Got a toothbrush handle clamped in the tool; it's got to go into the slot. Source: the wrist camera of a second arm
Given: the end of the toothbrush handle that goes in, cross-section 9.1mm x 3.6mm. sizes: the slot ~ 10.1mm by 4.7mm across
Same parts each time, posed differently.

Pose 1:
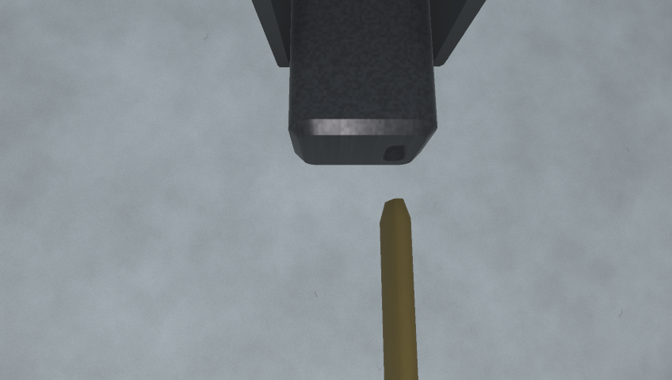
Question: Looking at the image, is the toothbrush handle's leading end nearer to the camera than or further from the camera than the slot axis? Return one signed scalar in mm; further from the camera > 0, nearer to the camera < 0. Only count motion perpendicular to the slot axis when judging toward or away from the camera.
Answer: 2

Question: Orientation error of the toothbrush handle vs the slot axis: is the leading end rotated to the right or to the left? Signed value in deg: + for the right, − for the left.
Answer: 0

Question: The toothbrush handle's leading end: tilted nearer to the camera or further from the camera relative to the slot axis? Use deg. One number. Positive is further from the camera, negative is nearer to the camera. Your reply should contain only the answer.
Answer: 0

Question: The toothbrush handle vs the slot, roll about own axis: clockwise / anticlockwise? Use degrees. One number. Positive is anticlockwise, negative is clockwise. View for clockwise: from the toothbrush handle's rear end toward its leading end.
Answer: -18

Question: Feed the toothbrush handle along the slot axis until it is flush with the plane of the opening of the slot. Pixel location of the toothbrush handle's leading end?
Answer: (392, 157)

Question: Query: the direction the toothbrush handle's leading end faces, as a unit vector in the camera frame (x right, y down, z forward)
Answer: [0.00, -0.98, 0.22]

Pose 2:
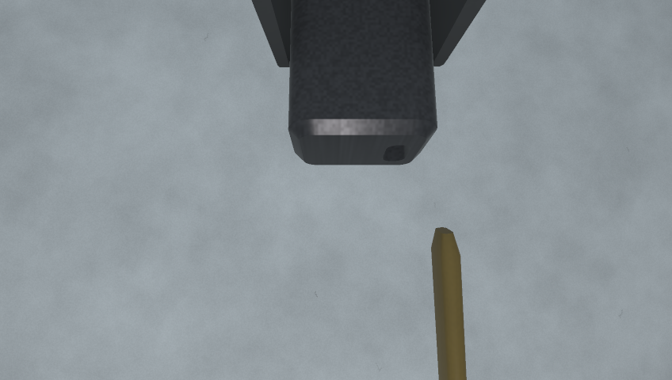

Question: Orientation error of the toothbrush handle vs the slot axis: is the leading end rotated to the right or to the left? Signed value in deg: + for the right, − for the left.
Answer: -1

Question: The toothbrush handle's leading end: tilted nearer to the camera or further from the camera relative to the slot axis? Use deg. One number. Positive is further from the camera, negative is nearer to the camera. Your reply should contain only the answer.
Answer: -20

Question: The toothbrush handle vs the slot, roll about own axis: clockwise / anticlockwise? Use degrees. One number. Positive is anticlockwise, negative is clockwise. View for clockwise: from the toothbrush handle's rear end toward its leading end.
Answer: -1

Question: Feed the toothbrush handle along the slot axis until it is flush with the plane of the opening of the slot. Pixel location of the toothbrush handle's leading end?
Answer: (439, 152)

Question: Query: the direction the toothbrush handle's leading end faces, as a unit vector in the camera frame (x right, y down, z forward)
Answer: [-0.09, -0.99, -0.12]

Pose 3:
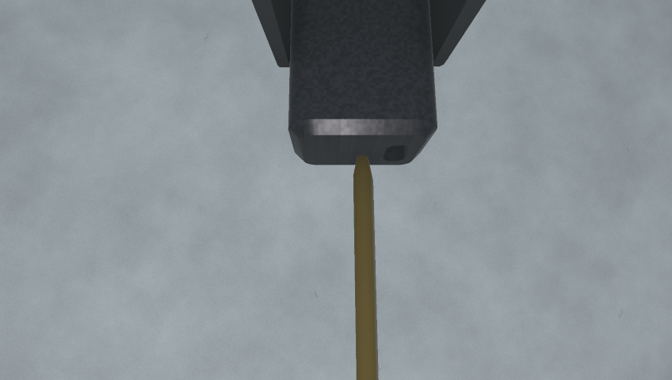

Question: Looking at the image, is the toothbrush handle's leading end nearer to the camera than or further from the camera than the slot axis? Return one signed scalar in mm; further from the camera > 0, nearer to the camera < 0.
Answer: 3

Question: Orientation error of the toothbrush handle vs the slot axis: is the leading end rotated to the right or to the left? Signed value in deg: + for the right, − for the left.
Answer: 0

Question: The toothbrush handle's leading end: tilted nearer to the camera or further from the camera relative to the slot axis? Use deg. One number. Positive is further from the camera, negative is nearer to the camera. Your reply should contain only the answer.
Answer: 0

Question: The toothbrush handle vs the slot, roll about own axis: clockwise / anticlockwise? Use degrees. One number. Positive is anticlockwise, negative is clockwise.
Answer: 10

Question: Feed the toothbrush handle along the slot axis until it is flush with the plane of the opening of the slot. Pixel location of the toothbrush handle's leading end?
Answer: (363, 158)

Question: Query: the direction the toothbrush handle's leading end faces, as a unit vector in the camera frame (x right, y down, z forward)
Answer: [-0.01, -0.98, 0.21]

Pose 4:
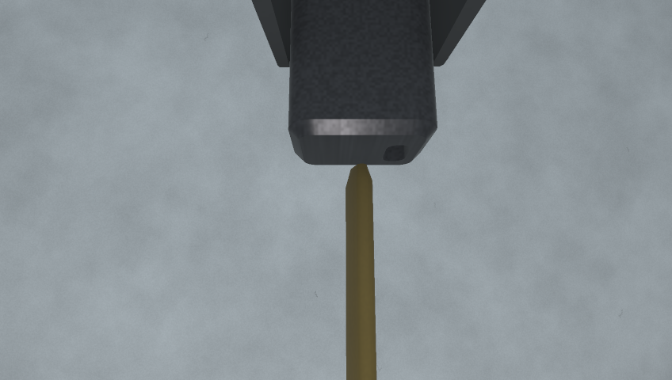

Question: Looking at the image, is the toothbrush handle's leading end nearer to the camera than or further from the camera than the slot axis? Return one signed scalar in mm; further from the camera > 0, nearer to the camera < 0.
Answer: 8

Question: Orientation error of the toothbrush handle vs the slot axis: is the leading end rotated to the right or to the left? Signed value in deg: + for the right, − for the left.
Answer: 0

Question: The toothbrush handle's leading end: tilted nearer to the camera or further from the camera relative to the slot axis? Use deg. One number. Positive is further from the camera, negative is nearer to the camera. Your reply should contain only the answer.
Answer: 2

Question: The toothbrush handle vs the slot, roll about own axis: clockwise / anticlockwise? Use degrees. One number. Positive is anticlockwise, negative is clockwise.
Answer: -20

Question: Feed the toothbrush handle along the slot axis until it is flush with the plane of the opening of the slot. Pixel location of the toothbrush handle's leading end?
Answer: (358, 166)

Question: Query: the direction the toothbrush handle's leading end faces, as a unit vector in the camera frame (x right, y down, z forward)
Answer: [0.00, -0.97, 0.25]

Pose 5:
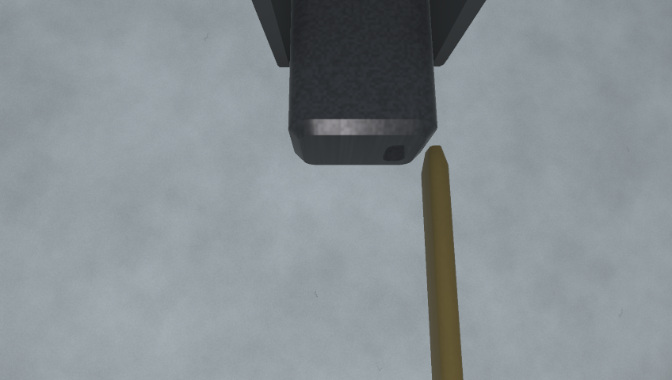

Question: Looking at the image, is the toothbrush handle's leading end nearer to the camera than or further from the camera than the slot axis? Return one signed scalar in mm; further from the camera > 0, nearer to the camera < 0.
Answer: -1

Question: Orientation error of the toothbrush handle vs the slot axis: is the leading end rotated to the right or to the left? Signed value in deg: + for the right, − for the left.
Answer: 0

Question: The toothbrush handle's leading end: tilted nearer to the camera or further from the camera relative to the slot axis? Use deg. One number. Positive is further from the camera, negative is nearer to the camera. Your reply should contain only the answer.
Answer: 0

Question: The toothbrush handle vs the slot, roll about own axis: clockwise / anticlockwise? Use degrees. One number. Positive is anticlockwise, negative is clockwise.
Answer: 0

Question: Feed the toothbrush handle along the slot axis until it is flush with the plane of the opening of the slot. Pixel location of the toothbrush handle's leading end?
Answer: (432, 149)

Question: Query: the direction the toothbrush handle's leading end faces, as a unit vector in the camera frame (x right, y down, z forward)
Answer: [0.00, -0.98, 0.22]

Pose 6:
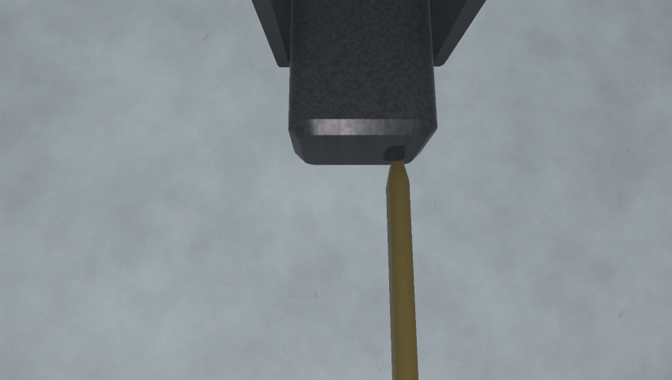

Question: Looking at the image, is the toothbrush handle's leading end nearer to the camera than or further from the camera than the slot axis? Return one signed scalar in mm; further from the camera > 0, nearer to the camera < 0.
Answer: 0

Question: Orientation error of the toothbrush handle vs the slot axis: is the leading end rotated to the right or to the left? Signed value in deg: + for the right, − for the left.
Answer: 0

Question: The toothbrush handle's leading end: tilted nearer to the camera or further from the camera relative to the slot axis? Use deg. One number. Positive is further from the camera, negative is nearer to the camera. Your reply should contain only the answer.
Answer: 0

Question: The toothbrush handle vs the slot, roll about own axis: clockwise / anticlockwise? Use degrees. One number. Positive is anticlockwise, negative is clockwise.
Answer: 0

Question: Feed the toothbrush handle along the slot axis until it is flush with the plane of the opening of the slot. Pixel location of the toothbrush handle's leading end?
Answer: (395, 153)

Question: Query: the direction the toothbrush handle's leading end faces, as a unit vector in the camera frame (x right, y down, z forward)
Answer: [0.00, -0.98, 0.22]

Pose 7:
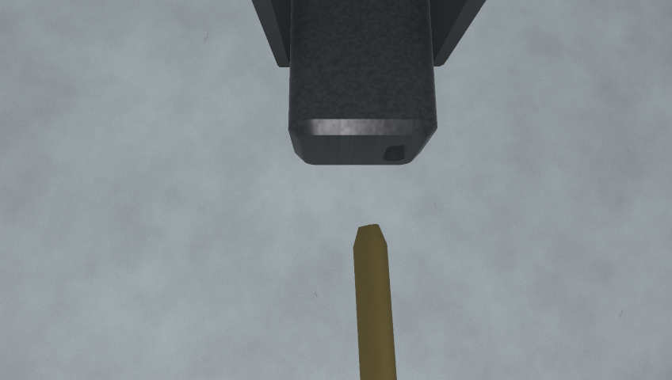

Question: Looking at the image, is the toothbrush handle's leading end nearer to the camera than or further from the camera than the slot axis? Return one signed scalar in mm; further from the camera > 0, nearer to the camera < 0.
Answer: 4

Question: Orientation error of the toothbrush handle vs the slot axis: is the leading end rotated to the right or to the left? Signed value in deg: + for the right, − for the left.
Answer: -2

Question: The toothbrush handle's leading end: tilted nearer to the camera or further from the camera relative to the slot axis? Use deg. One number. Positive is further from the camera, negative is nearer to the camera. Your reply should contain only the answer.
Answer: 0

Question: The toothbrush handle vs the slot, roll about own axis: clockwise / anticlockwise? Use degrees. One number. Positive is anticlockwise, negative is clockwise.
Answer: -30

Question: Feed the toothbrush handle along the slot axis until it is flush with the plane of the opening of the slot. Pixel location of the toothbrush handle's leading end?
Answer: (366, 160)

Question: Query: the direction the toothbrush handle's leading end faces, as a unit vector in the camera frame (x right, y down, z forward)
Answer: [-0.04, -0.98, 0.22]

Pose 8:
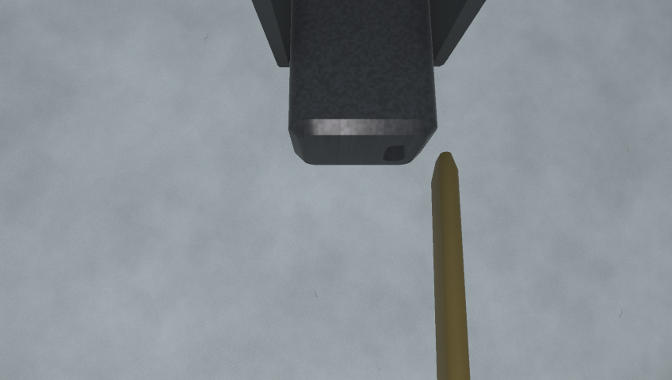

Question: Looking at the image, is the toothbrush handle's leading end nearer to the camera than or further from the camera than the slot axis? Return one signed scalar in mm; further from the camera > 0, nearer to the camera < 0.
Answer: 2

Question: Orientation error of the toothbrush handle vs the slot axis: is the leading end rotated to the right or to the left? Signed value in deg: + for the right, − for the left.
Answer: 2

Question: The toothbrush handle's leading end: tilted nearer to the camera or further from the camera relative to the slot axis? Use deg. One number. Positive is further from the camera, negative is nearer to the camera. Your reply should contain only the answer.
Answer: 10

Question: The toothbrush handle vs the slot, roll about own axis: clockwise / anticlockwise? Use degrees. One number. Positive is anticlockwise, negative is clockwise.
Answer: 0

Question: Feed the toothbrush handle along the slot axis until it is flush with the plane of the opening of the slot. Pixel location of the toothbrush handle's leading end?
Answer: (443, 154)

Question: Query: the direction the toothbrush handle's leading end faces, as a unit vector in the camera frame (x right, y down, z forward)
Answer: [0.06, -0.93, 0.37]
